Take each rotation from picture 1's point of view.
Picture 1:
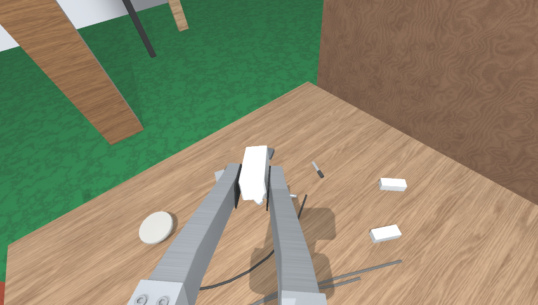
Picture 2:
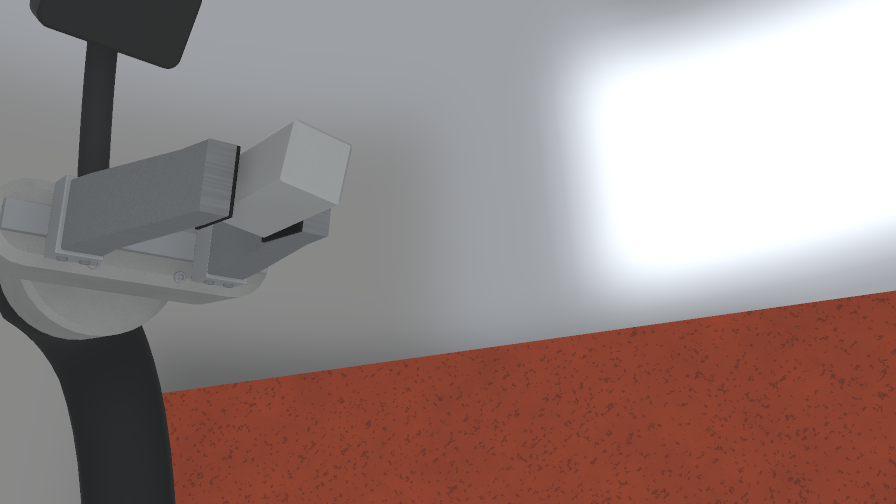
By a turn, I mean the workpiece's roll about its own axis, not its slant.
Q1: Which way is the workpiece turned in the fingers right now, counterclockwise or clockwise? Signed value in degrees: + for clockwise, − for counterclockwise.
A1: -10
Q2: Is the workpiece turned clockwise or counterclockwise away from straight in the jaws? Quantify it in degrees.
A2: Counterclockwise, 10 degrees
